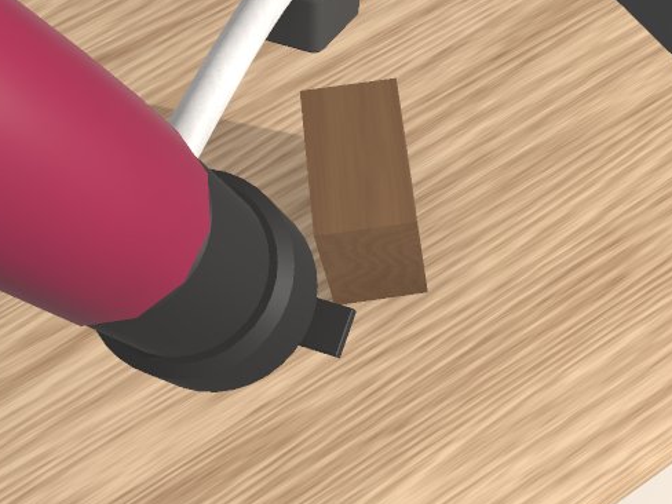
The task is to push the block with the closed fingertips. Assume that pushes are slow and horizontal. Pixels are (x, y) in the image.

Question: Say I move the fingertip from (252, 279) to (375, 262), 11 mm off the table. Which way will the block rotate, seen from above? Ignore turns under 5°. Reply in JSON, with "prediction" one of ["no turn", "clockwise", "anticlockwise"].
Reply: {"prediction": "anticlockwise"}

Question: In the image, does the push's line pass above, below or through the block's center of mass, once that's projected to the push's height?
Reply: Below it
